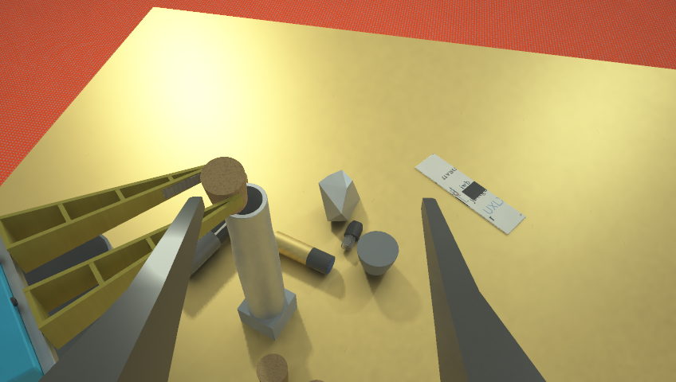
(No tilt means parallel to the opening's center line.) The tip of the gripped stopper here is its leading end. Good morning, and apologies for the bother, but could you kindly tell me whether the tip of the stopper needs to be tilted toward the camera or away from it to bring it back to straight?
Toward
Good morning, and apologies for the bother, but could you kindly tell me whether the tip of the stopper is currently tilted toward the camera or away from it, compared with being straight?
Away
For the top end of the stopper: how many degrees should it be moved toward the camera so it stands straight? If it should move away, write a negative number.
-12.5°
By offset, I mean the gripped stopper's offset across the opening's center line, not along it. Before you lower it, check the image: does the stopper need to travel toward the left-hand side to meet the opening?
No
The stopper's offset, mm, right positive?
-9.1 mm
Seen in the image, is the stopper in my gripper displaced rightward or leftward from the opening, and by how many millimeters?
Leftward, 9.1 mm
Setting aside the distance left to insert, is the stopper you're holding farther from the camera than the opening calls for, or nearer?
Nearer
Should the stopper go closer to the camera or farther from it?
Farther
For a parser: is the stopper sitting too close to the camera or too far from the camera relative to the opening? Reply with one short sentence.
It is too close to the camera.
